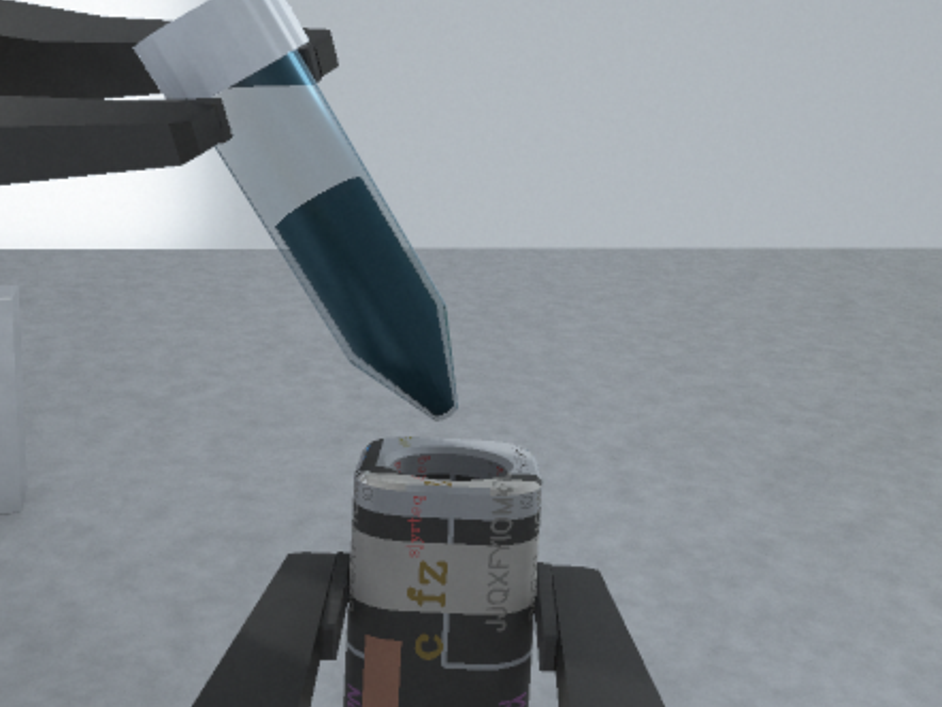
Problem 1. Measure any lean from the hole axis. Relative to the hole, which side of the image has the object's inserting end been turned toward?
Right
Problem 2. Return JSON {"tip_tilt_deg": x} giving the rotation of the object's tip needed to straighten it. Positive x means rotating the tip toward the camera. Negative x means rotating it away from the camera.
{"tip_tilt_deg": 13}
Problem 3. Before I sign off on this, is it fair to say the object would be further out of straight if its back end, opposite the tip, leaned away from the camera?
No
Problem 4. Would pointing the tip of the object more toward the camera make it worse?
No
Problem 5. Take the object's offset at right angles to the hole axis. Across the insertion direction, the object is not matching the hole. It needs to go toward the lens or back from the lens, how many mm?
Toward the lens, 6 mm.
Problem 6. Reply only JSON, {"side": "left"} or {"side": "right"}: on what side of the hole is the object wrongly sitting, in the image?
{"side": "left"}
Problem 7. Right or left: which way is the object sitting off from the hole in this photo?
left
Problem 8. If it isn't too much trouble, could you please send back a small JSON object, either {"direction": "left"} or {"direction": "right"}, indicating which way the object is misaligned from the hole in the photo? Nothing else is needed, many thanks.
{"direction": "left"}
